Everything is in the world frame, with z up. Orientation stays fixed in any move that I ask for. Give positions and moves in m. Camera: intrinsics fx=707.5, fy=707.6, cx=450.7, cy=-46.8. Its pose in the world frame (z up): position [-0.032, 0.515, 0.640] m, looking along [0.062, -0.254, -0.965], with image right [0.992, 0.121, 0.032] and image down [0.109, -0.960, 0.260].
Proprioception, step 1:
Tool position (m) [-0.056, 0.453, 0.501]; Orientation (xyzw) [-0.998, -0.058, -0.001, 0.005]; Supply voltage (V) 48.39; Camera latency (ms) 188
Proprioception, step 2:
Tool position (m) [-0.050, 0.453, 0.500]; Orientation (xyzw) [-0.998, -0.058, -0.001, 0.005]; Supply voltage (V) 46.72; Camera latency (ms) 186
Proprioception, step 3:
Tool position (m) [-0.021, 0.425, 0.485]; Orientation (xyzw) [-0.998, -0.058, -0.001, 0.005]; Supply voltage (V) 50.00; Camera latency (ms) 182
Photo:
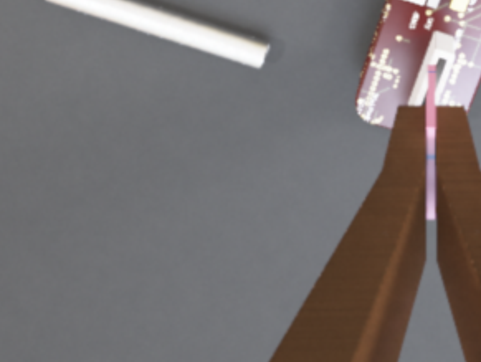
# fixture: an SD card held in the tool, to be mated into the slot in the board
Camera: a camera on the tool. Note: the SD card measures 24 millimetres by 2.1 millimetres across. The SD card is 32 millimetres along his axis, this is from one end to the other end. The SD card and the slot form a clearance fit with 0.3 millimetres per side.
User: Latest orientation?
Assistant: [-0.998, -0.058, -0.001, 0.005]

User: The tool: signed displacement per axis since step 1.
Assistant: [0.035, -0.028, -0.016]
